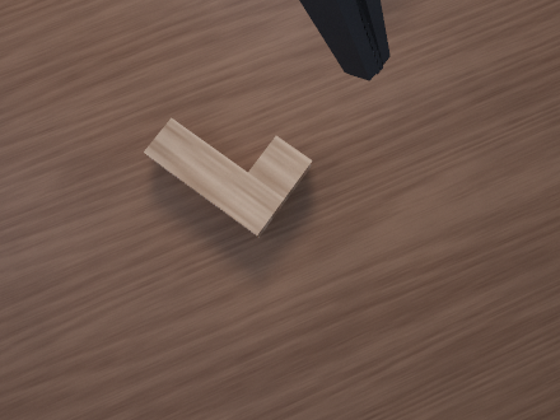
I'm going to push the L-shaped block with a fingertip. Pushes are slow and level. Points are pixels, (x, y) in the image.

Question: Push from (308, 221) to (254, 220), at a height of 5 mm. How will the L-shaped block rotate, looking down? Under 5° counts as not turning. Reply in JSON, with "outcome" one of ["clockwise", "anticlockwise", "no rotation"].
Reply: {"outcome": "clockwise"}
